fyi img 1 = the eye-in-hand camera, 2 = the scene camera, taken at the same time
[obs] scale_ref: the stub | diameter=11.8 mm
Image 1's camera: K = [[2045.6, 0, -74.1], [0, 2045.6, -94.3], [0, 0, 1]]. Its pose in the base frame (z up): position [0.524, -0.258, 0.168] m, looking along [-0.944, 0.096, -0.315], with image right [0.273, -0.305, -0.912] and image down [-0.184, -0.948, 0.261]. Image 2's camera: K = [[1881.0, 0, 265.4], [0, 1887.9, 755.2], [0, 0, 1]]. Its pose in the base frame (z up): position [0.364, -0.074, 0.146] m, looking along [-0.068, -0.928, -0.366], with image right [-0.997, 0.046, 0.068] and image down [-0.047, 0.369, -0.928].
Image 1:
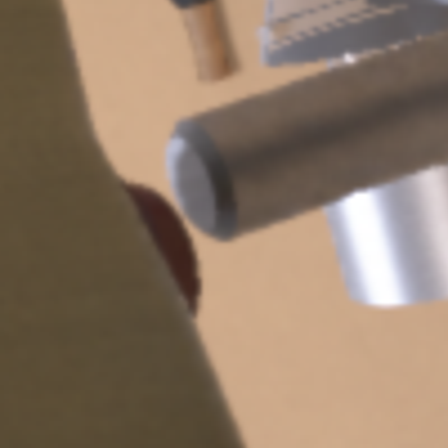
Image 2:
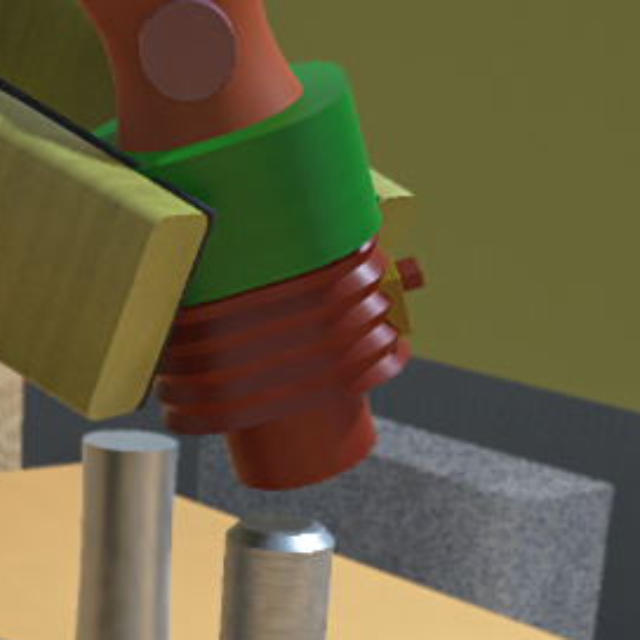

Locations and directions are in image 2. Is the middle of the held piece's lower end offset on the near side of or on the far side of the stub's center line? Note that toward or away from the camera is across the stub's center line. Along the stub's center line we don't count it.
Far side
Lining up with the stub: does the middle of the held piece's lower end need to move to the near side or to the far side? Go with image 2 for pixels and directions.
Near side
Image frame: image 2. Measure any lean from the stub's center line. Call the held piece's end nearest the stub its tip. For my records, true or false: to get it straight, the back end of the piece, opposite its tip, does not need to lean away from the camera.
False
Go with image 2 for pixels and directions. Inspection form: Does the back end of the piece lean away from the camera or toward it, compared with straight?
The back end leans 11° toward the camera.
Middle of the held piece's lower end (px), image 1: (140, 270)
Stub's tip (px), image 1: (190, 185)
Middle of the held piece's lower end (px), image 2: (306, 457)
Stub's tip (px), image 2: (280, 524)
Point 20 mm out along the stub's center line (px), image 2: (294, 337)
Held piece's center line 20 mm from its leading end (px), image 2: (257, 285)
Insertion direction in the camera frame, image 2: [-0.07, 0.93, 0.37]
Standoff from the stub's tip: 6 mm
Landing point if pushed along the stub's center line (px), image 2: (301, 512)
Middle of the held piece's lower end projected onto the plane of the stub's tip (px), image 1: (199, 249)
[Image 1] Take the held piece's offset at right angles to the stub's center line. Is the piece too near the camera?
No
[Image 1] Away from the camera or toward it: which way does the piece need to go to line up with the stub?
toward
